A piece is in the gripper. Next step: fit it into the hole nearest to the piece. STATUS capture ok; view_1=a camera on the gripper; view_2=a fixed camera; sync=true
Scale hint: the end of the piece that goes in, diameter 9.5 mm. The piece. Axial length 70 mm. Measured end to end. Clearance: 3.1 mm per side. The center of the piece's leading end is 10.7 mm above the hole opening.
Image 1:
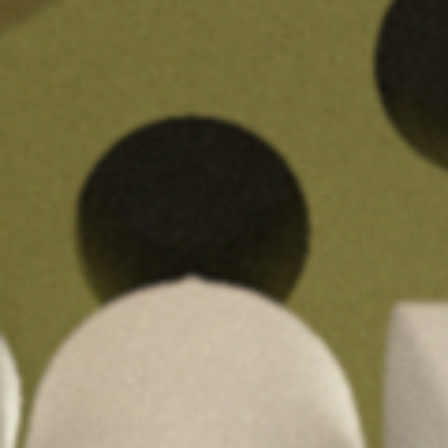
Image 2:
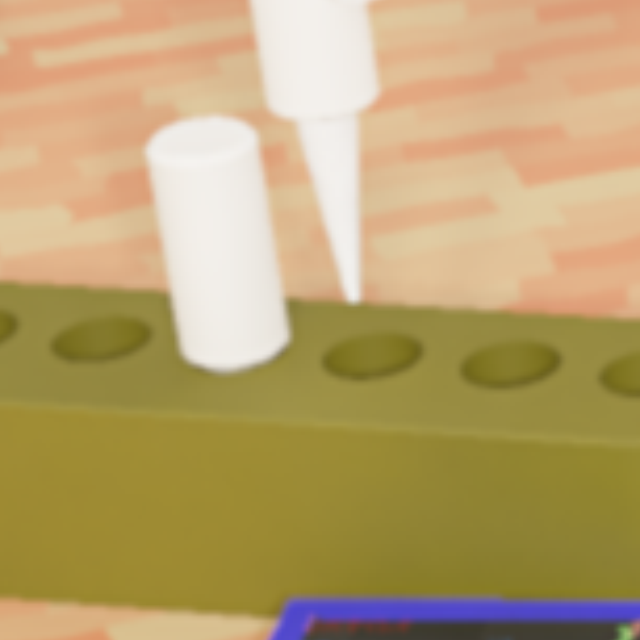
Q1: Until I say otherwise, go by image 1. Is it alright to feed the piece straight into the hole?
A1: Yes. It's lined up and straight, so slide it straight in.
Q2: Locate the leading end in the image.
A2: (191,292)
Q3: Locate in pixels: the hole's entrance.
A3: (191,231)
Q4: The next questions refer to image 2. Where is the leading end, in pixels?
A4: (354,299)
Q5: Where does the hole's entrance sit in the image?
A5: (372,356)
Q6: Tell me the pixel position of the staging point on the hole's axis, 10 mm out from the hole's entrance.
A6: (364,298)
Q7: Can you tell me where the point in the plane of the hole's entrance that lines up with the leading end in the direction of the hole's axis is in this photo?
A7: (363,360)
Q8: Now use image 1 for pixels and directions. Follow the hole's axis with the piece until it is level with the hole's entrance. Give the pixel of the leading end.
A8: (191,257)
